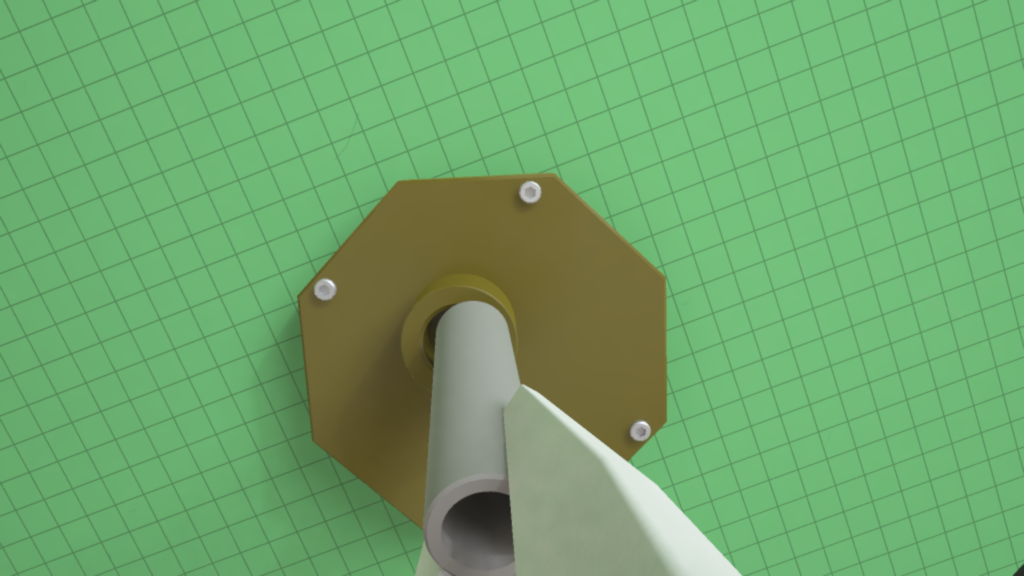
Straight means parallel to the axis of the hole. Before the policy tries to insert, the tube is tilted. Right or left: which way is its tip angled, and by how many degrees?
Left, 3.0 degrees

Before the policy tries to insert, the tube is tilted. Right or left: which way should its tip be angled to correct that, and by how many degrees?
Right, 3.0 degrees

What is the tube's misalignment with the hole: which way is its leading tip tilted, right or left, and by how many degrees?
Left, 3.0 degrees

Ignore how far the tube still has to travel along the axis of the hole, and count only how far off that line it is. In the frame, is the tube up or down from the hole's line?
It's up from the line in the frame.

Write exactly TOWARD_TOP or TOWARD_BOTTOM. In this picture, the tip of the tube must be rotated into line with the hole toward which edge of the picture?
TOWARD_BOTTOM

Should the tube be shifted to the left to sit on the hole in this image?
Yes
